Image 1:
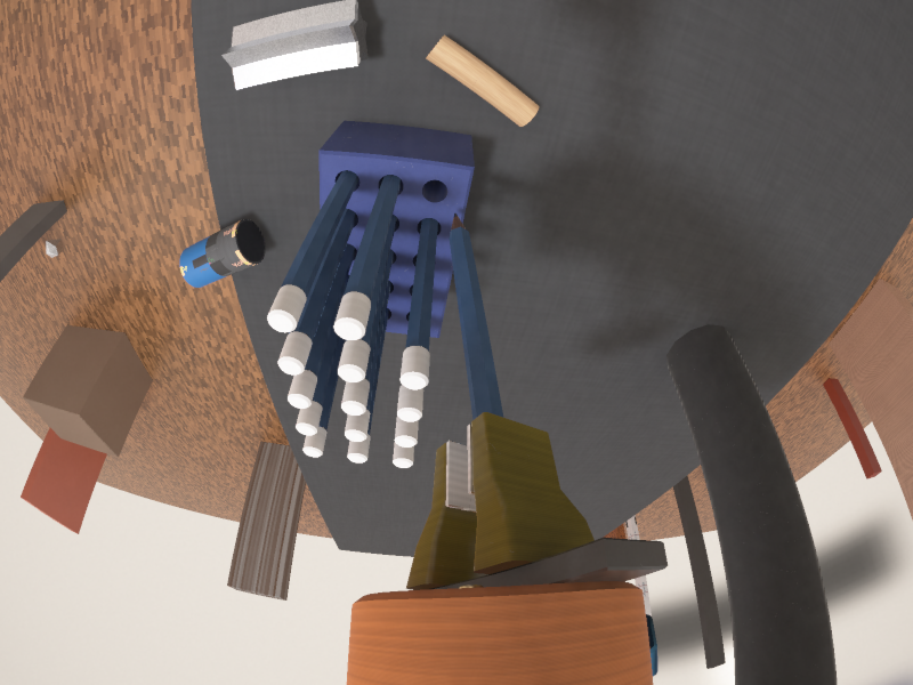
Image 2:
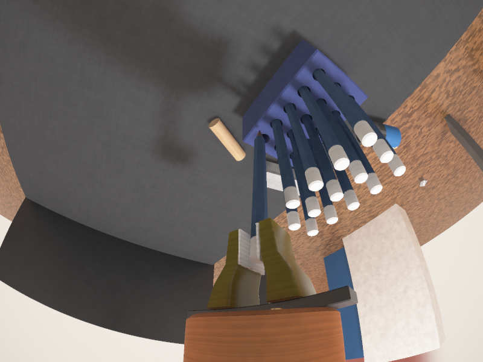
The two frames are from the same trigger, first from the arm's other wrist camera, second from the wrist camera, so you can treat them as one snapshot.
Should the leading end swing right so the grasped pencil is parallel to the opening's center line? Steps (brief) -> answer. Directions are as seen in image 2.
Leading end at (259, 130)
50 mm back along its center line: (259, 159)
If it were straight, that would be at (263, 164)
The difference has a component of 2.8 px left
At about 1.23 px/mm, that's 2.8 / 1.23 = 2.3 mm
Its back end leans asin(2.3 / 50) = 3° that way, so its leading end points right
=> no

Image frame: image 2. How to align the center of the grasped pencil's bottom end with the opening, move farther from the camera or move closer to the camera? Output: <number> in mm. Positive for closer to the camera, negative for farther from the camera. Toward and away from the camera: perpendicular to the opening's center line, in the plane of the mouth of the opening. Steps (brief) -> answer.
Image 2: leading end at (259, 130), opening at (263, 138)
Image 1: leading end at (455, 213), opening at (434, 191)
Let g be the gap along the axis, d the offset away from image 2's camera, and s the offset to the right in image 2
s ≈ -3.3 mm
In image 2 it looks -8.6 mm out along the axis: 0.59 g + 0.81 d + 0.01 s = -8.6
In image 1 it looks 10.1 mm out along the axis: 0.44 g - 0.71 d + 0.56 s = 10.1
Solving: g = 4.6 mm, d = -14.0 mm
=> -14.0

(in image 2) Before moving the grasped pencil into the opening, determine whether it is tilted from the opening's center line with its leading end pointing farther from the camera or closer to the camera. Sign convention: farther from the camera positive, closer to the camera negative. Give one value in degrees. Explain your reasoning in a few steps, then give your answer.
If it were straight, the grasped pencil would be seen about 34° from end-on
It's seen about 28° from end-on
Its back end leans 34 - 28 = 6° closer to the camera, so its leading end points farther from the camera
=> 6
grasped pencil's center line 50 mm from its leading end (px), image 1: (466, 281)
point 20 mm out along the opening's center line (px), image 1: (432, 210)
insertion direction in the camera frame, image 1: [0.00, -0.73, 0.68]
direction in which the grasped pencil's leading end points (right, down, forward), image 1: [-0.09, -0.78, 0.62]
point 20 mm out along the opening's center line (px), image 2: (265, 150)
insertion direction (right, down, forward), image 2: [0.00, -0.73, 0.68]
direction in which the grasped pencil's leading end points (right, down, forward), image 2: [0.06, -0.66, 0.75]
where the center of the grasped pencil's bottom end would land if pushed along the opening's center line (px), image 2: (259, 128)
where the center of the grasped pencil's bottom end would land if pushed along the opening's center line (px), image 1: (455, 209)

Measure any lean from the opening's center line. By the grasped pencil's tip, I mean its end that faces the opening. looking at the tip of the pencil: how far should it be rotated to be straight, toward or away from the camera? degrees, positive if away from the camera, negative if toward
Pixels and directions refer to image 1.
+4°

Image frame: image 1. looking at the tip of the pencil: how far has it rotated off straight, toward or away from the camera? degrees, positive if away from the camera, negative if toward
-4°
